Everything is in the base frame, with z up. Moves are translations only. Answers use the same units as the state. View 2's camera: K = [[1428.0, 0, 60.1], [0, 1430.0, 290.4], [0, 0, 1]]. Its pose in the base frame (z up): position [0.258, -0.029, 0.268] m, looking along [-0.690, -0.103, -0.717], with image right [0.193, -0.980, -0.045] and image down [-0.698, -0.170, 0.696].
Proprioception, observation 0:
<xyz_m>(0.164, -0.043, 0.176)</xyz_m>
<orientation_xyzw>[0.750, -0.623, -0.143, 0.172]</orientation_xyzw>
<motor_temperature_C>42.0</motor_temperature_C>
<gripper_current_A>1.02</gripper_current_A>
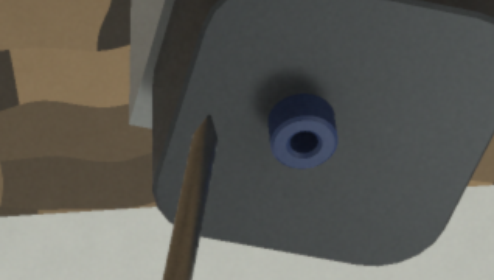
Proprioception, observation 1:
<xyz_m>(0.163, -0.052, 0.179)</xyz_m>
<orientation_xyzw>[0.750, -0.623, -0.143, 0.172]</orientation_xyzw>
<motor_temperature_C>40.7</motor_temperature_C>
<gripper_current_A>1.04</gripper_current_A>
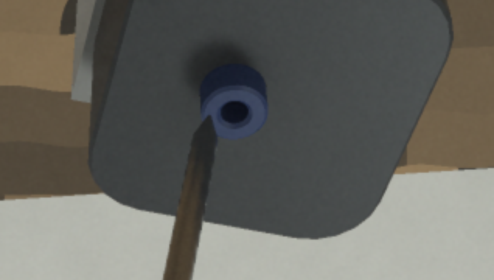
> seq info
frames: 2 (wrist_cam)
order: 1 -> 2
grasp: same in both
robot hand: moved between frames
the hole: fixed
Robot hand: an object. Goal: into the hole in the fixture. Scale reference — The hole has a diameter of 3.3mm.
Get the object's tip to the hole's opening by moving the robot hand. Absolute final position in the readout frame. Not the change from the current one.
(0.159, -0.056, 0.172)

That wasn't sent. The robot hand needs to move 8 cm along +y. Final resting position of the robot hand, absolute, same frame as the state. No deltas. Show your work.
Now at (0.163, -0.052, 0.179)
Move by (0.000, 0.080, 0.000)
x: 0.163 + 0.000 = 0.163
y: -0.052 + 0.080 = 0.028
z: 0.179 + 0.000 = 0.179
Answer: (0.163, 0.028, 0.179)

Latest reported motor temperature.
40.7 C

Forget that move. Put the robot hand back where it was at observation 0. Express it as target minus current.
(0.001, 0.009, -0.003)
